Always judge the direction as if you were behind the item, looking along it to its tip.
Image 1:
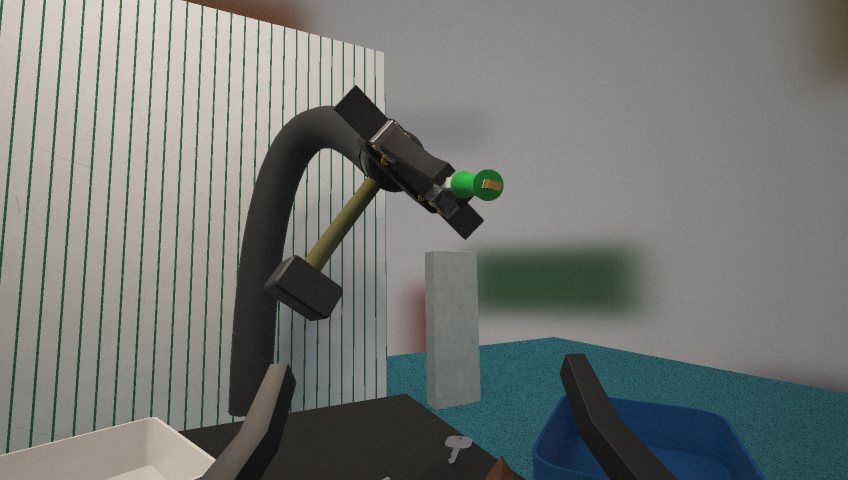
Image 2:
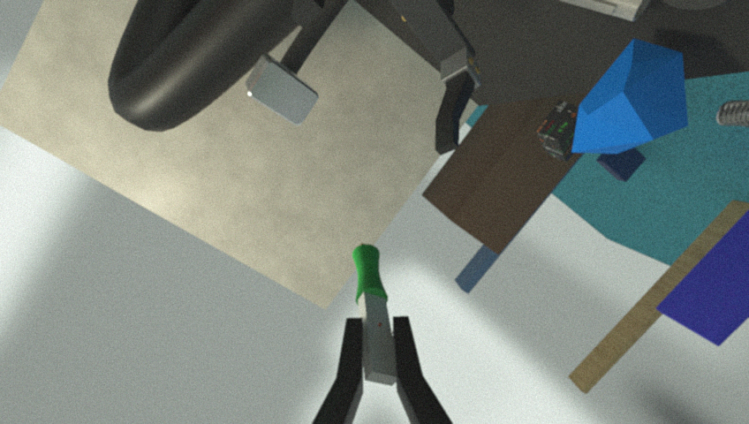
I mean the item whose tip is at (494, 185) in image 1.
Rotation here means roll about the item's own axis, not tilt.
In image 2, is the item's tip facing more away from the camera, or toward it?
away
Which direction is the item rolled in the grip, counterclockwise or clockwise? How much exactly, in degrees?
31° clockwise
